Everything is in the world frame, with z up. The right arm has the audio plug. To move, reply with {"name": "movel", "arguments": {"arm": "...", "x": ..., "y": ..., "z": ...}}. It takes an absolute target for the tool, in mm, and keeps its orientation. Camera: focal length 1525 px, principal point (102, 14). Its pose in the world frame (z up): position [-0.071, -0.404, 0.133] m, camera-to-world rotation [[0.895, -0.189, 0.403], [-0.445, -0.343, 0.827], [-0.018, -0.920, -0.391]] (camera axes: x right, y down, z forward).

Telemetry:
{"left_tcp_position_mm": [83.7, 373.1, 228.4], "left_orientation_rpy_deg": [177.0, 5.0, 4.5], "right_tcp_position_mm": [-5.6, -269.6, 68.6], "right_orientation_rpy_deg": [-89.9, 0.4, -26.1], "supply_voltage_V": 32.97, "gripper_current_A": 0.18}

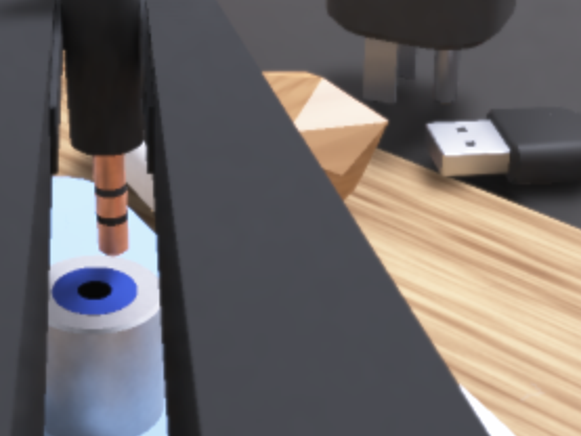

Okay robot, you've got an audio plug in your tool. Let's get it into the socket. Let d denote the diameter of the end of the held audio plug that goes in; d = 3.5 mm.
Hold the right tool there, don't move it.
{"name": "movel", "arguments": {"arm": "right", "x": -5.6, "y": -269.6, "z": 68.6}}
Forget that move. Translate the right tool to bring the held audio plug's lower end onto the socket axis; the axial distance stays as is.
{"name": "movel", "arguments": {"arm": "right", "x": -9.2, "y": -271.9, "z": 68.6}}
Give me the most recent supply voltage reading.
32.97 V
